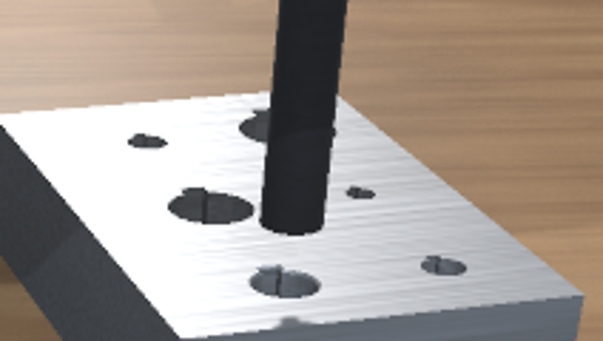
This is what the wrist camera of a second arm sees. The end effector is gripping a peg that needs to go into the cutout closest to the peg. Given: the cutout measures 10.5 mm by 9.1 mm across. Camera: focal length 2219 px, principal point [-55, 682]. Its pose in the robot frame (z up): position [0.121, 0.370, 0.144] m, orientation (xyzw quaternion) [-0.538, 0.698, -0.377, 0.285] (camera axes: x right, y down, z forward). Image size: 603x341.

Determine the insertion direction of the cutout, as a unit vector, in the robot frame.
[0.00, 0.00, -1.00]
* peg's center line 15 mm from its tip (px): [302, 114]

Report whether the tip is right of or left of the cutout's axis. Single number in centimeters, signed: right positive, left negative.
0.0

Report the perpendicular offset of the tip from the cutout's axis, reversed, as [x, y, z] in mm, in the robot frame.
[0.1, 0.0, 0.0]
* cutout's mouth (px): [284, 283]

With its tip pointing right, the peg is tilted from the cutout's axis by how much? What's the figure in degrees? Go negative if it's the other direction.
0

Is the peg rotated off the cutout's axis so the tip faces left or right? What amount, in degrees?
0°
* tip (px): [291, 223]
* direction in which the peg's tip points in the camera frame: [-0.01, 0.83, 0.55]
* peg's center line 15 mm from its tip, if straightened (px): [302, 114]
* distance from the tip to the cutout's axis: 0.0 cm
